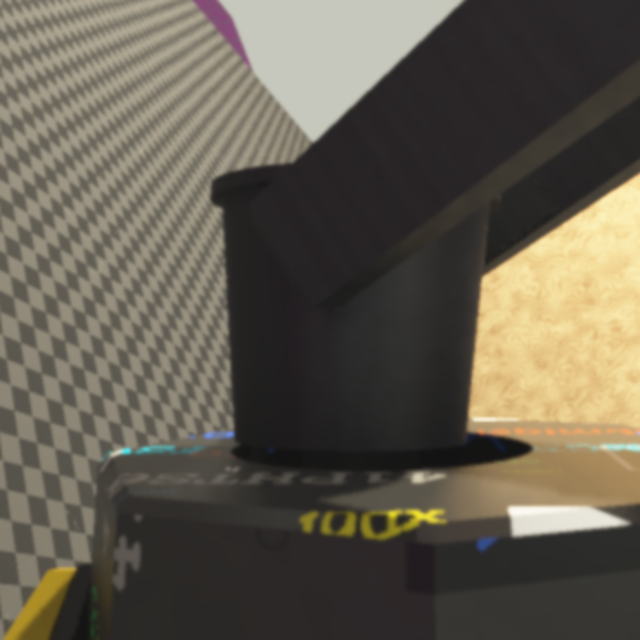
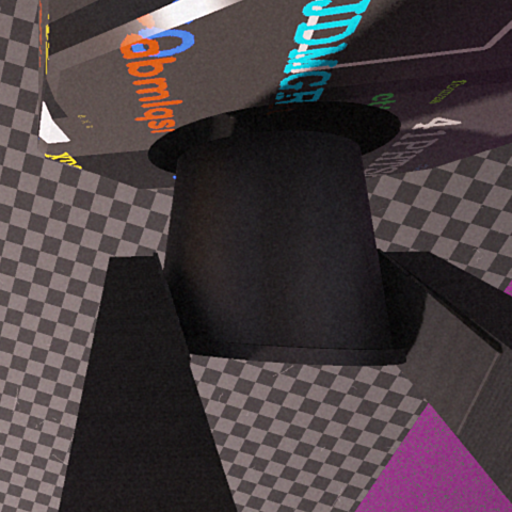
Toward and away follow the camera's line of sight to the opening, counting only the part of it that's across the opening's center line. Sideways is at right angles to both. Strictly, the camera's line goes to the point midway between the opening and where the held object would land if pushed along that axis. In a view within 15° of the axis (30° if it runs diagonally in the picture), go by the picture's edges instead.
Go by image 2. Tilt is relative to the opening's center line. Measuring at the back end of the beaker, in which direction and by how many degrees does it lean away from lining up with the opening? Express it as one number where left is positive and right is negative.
+3°

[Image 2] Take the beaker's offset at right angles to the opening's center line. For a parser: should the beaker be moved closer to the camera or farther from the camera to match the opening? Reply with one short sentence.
It should be moved closer to the camera.
